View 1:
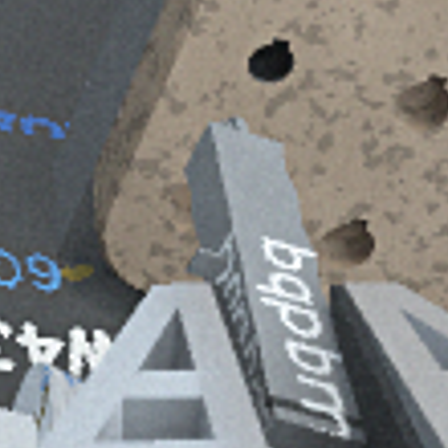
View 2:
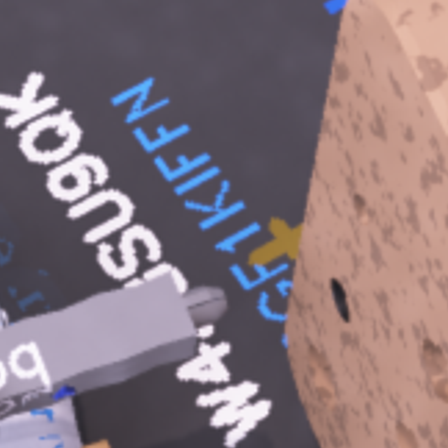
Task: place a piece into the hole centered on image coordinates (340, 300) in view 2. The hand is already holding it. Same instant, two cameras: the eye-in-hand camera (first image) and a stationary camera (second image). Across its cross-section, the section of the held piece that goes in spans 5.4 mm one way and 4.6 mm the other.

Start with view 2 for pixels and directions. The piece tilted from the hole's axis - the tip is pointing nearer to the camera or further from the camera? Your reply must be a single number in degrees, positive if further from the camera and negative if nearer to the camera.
0
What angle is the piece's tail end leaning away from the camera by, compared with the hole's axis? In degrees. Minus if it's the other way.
0
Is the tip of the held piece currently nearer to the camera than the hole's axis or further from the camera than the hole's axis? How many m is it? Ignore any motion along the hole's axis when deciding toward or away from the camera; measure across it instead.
further, 0.005 m
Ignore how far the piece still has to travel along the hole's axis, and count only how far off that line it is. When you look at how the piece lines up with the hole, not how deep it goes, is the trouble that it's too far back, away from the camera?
Yes
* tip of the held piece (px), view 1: (225, 129)
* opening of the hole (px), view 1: (270, 64)
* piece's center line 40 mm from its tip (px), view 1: (291, 405)
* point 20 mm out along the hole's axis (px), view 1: (302, 164)
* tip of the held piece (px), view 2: (223, 299)
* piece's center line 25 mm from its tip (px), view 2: (20, 368)
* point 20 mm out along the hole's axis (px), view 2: (178, 356)
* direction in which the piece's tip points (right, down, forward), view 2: [0.93, -0.31, 0.21]
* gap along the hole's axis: 0.012 m
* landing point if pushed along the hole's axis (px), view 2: (316, 267)
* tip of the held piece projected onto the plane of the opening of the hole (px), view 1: (212, 72)
